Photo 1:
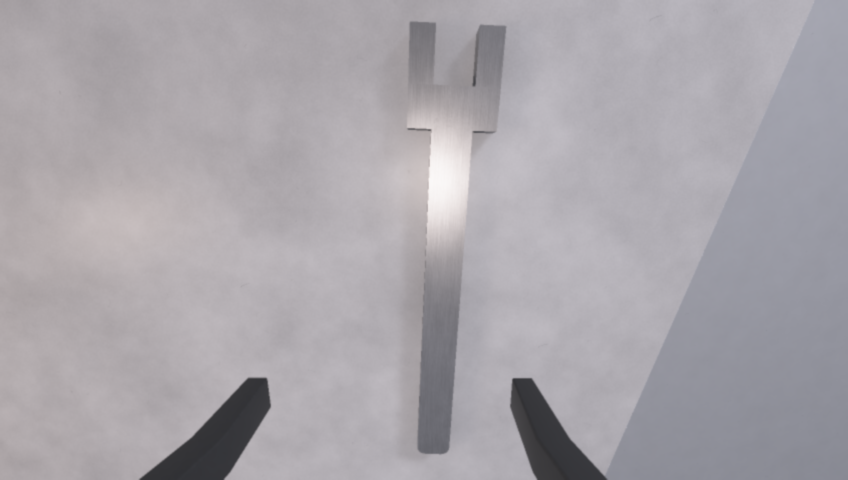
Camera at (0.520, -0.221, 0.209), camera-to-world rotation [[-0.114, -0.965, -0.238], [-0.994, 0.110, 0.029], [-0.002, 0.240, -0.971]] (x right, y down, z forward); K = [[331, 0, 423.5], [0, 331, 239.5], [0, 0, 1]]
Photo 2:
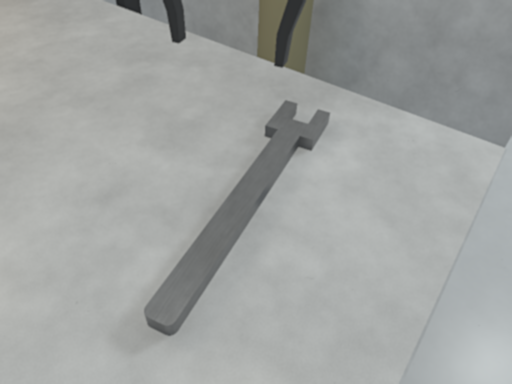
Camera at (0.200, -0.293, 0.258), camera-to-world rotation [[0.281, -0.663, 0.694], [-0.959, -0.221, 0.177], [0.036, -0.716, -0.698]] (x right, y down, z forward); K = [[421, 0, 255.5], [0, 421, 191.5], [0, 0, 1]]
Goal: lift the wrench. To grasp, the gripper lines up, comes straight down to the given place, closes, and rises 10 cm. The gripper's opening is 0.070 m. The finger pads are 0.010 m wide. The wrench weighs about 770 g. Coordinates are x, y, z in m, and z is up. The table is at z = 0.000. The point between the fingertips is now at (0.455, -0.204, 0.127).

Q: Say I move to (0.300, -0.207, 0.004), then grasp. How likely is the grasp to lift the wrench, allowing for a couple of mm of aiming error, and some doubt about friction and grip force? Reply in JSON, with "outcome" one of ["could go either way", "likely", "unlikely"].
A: {"outcome": "unlikely"}

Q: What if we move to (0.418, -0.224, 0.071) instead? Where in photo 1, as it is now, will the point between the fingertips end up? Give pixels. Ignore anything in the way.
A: (454, 375)

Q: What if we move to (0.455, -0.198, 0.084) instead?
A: (386, 323)
